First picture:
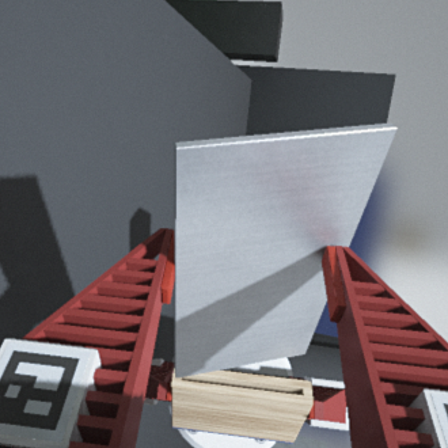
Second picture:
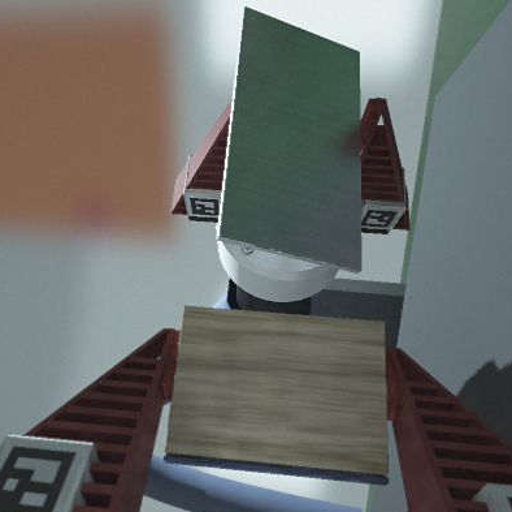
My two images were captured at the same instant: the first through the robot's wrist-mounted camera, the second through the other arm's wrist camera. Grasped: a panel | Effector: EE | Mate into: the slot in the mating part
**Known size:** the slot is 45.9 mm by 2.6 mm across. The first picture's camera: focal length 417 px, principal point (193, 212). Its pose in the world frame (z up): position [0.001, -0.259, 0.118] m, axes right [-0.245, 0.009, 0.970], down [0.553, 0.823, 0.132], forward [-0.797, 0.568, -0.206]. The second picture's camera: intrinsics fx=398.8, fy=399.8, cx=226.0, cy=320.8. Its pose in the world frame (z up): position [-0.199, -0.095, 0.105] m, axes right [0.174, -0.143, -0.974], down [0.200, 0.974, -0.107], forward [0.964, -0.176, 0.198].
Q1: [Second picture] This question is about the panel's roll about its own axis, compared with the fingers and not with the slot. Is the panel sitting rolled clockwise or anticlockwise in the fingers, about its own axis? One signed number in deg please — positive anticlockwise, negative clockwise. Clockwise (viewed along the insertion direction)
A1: 18

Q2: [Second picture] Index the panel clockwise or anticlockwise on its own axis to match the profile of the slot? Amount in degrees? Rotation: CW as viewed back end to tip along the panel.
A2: clockwise, 18 degrees

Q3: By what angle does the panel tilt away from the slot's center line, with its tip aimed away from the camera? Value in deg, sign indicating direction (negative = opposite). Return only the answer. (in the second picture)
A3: 0

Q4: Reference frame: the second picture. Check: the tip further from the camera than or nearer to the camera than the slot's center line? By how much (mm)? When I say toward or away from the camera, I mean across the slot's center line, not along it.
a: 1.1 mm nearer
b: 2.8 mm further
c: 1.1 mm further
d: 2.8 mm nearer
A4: b

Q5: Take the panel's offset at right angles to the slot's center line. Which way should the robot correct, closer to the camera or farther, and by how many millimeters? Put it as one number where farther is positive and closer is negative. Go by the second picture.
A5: -2.8 mm
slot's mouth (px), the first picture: (241, 384)
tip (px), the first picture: (241, 363)
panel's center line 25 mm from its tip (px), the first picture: (250, 321)
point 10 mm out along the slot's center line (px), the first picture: (244, 371)
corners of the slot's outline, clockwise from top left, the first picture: (181, 373), (303, 388), (303, 395), (180, 380)
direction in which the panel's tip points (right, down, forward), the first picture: [-0.03, 0.74, 0.67]
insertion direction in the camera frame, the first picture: [-0.03, 0.74, 0.67]
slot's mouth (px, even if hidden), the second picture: (281, 318)
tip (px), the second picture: (292, 256)
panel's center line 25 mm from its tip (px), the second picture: (295, 183)
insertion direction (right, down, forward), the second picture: [-0.09, 0.95, -0.30]
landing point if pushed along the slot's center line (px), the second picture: (288, 322)
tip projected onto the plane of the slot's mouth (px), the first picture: (235, 390)
